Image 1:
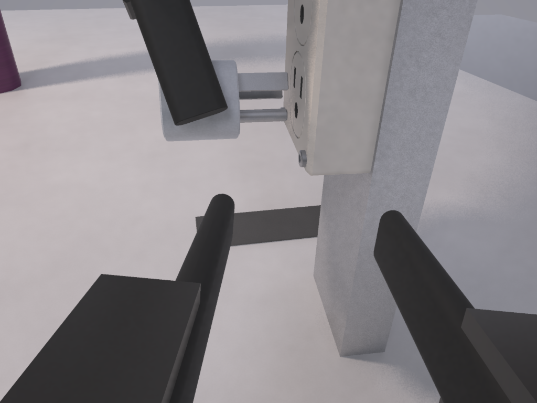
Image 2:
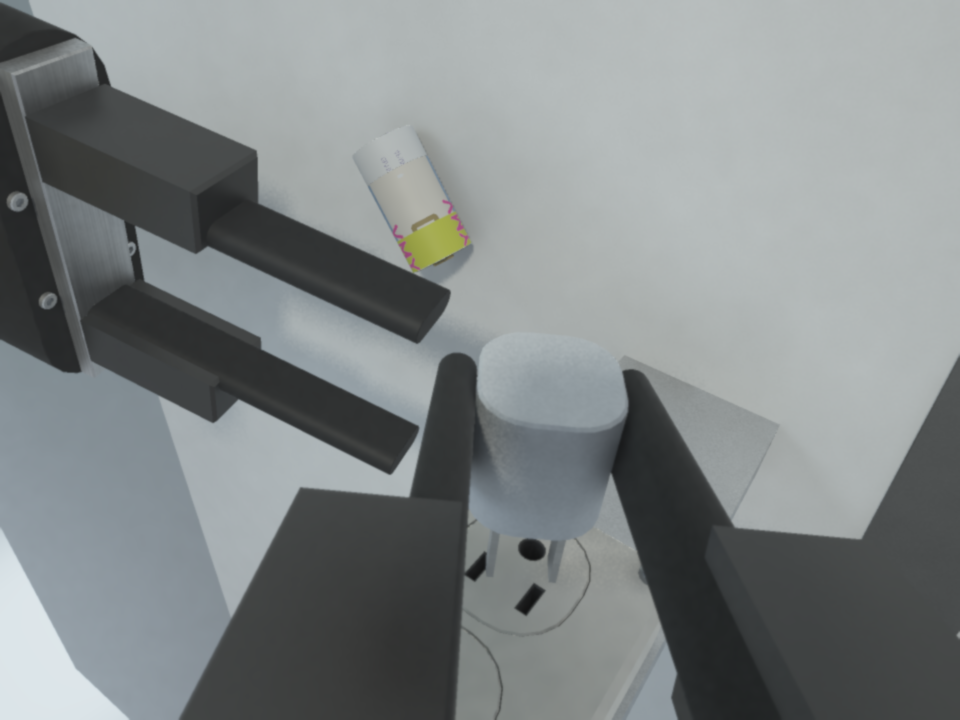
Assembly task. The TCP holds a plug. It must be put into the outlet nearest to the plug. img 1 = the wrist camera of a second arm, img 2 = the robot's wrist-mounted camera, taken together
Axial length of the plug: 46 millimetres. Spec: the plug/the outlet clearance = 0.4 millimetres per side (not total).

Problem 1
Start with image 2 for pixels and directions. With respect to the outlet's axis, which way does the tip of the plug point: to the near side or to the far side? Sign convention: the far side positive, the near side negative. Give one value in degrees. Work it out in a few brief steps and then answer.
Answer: If it were straight, the plug would be seen about 40° from end-on
It's seen about 40° from end-on
Its rear end leans 40 - 40 = 0°
Final answer: 0
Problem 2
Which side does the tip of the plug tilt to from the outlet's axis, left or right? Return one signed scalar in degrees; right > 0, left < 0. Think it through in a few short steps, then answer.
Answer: Tip at (520, 548)
30 mm back along its center line: (539, 443)
If it were straight, that would be at (542, 444)
The difference has a component of 2.8 px left
At about 5.4 px/mm, that's 2.8 / 5.4 = 0.5 mm
Its rear end leans asin(0.5 / 30) = 1° that way, so its tip points right
Final answer: 1
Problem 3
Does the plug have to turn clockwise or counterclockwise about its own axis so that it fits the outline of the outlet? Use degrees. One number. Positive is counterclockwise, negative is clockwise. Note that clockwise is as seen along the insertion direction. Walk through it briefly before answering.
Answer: Across its tip, its midline runs from (487, 545) to (553, 551)
Matched to the outlet, that would run from (492, 531) to (549, 565)
So it's rolled about 32° counterclockwise
Final answer: -32
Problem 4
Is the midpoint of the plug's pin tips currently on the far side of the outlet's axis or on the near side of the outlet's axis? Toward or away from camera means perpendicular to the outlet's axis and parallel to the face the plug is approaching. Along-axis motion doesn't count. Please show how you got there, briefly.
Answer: Image 2: tip at (520, 548), outlet at (517, 566)
Image 1: tip at (285, 99), outlet at (297, 95)
Let g be the gap along the axis, d the offset away from image 2's camera, and s the offset to the right in image 2
s ≈ -0.2 mm
In image 2 it looks 3.8 mm out along the axis: 0.62 g + 0.79 d = 3.8
In image 1 it looks 4.3 mm out along the axis: 0.98 g - 0.01 d + 0.2 s = 4.3
Solving: g = 4.4 mm, d = 1.3 mm
Final answer: far side
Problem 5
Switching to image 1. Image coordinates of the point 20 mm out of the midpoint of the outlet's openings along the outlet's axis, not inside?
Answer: (245, 96)
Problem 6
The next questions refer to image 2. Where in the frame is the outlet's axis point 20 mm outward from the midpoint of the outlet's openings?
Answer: (531, 502)
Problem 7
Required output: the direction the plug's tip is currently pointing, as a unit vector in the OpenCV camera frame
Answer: [-0.09, 0.81, 0.58]
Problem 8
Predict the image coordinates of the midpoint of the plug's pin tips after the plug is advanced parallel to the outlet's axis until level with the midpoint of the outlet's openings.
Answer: (517, 561)
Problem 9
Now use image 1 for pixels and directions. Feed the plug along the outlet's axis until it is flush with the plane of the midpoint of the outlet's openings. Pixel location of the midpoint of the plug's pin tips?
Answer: (297, 99)
